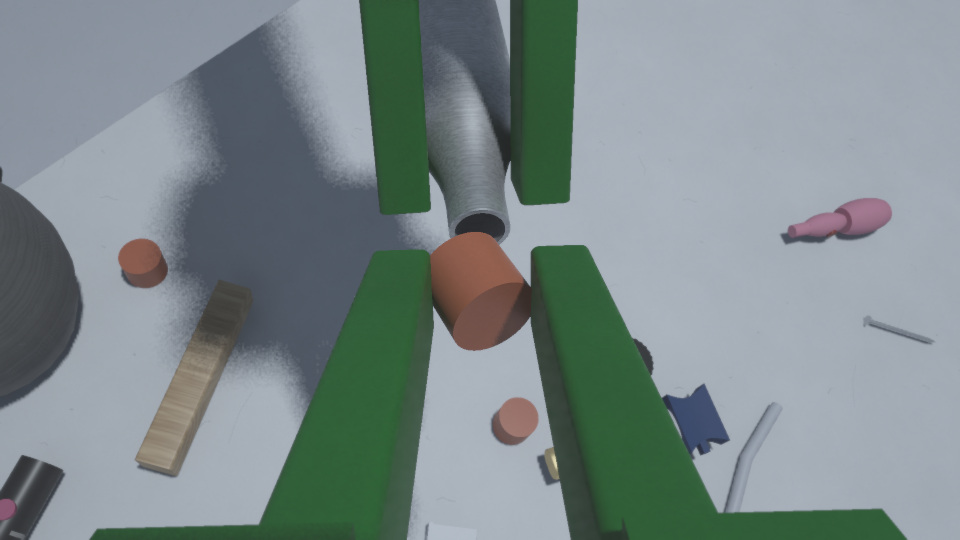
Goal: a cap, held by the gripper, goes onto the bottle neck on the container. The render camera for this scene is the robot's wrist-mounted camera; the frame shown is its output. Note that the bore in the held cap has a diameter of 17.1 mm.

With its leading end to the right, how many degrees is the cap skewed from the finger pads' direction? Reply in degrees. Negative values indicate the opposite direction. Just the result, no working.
-26
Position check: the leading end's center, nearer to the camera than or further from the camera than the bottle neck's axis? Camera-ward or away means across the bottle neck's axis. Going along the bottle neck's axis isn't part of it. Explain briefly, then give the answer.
Leading end at [459, 265], bottle neck at [479, 231]
Gap along the axis ≈ 11.3 mm
Pushed straight on, it lands at [455, 230]
Its miss has a component of 4.1 px nearer to the camera
Scale that way ≈ 2.83 px/mm
Offset = 4.1 / 2.83 = 1.4 mm
Answer: nearer
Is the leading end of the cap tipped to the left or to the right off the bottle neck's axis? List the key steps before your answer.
Leading end at [459, 265]
10 mm back along its center line: [479, 294]
If it were straight, that would be at [463, 299]
The difference has a component of 16.0 px to the right
At about 4.47 px/mm, that's 16.0 / 4.47 = 3.6 mm
Its rear end leans asin(3.6 / 10) = 21° that way, so its leading end points to the left
Answer: left
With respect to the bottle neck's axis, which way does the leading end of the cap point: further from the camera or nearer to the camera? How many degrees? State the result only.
further, 1°
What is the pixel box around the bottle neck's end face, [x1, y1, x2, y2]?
[449, 209, 510, 252]
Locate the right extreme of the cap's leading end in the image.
[498, 248]
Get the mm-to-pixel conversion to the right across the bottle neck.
4.1
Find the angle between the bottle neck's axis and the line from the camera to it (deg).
47°
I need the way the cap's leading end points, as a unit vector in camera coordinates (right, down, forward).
[-0.45, -0.64, 0.62]
